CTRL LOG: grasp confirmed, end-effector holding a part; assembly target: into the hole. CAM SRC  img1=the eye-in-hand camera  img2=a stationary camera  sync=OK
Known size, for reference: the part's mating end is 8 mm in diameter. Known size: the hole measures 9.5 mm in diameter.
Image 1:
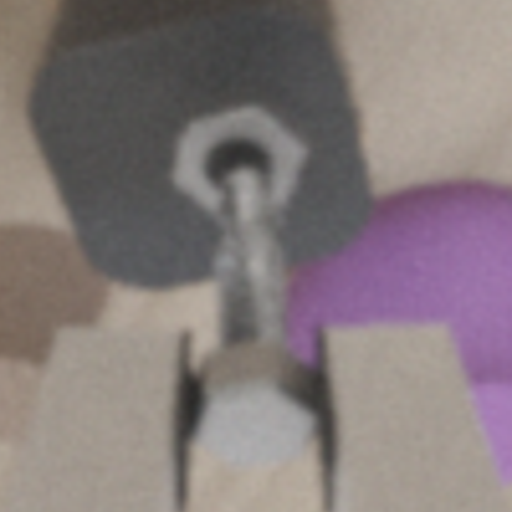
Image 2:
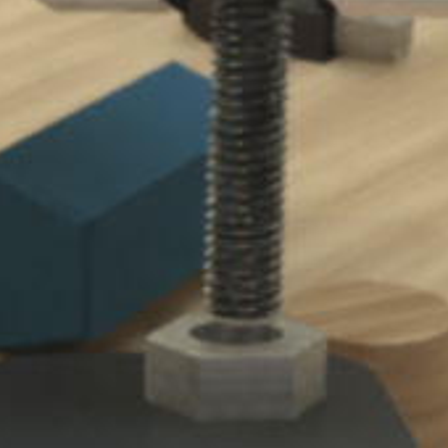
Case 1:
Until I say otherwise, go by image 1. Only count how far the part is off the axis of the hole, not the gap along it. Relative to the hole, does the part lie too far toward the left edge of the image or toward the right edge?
It lies too far toward the right edge.

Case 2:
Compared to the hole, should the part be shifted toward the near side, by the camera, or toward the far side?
Toward the near side, 3 mm.
